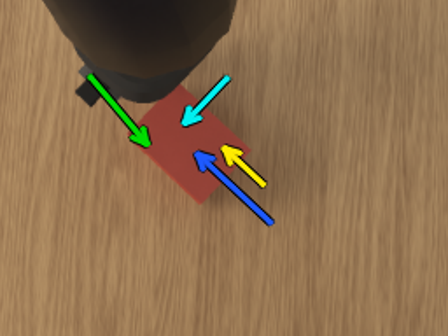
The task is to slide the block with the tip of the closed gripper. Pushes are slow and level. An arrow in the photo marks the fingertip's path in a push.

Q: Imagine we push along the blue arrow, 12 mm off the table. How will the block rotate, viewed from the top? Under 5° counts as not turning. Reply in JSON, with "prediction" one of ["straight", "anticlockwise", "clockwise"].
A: {"prediction": "straight"}
